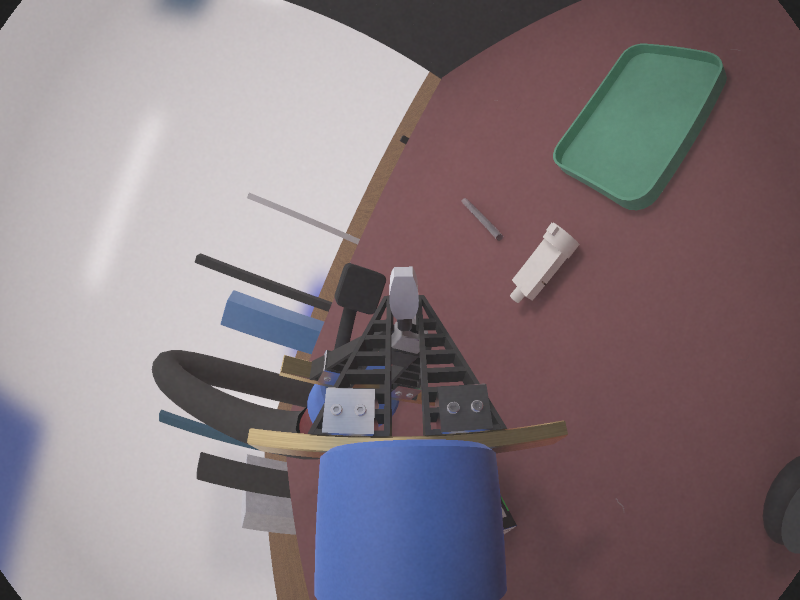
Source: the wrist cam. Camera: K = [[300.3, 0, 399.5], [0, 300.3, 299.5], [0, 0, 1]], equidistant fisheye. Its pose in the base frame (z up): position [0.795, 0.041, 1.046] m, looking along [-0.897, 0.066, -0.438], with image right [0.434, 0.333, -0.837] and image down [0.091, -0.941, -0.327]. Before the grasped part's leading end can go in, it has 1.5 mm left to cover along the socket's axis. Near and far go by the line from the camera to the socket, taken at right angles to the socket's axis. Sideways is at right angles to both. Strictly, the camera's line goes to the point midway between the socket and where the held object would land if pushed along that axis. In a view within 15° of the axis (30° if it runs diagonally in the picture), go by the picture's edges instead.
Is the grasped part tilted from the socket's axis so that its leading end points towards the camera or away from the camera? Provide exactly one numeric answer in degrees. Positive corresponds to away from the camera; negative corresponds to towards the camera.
+18
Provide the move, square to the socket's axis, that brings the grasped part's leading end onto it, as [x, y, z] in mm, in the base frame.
[-0.8, 2.1, -6.4]
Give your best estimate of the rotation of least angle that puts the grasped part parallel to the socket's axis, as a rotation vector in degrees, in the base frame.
[-19, 20, 1]
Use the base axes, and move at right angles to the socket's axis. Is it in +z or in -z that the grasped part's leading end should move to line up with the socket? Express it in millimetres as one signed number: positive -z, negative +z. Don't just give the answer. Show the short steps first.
Move right ≈ 4.0 mm, along [0.46, -0.36, -0.81]
Move away from the camera ≈ 5.4 mm, along [-0.50, 0.65, -0.58]
z: 4.0 × -0.81 + 5.4 × -0.58 = -6.4 mm
So: +6.4
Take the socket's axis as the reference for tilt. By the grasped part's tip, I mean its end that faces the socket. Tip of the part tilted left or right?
Right
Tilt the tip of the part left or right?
Left
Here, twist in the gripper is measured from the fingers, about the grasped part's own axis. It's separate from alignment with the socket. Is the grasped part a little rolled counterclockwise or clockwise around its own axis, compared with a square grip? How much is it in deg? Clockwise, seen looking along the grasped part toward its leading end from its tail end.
0 degrees
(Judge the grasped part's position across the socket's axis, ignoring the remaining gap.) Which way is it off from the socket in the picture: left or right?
Left
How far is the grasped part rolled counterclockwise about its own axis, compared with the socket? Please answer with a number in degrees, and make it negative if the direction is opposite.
0
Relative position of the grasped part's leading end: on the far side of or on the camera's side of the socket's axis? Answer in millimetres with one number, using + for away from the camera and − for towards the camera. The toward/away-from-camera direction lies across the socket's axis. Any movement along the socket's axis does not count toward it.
-5.4
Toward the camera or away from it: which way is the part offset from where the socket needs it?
Toward
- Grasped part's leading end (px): (404, 327)
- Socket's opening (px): (415, 328)
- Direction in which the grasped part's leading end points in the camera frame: [0.03, 0.64, 0.77]
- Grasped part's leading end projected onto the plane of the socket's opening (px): (403, 329)
